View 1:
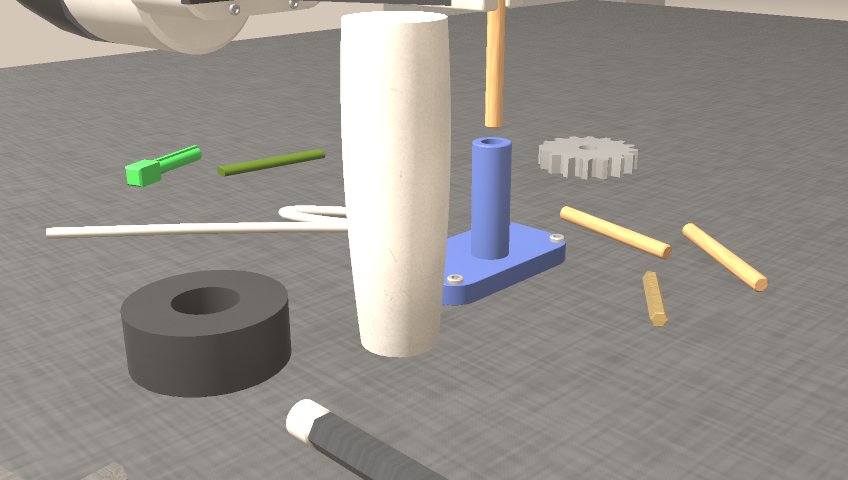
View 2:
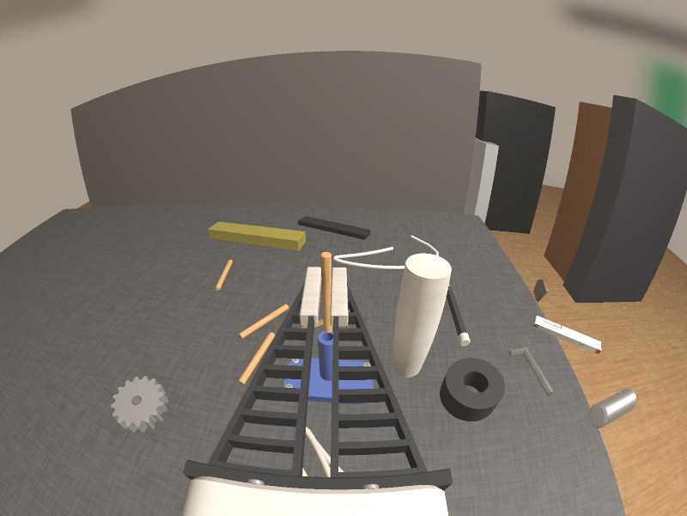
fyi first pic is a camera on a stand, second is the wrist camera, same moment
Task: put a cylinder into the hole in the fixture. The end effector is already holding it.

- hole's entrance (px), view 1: [492, 141]
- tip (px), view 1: [493, 126]
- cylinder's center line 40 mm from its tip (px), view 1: [496, 17]
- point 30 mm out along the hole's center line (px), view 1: [493, 61]
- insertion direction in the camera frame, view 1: [0.01, 0.94, 0.34]
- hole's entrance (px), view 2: [327, 336]
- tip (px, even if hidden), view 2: [328, 330]
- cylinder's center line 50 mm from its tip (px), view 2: [326, 271]
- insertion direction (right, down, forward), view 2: [0.00, 0.86, 0.51]
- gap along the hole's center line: 5.8 mm
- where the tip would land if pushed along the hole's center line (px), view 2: [328, 336]
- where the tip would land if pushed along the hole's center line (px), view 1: [493, 142]
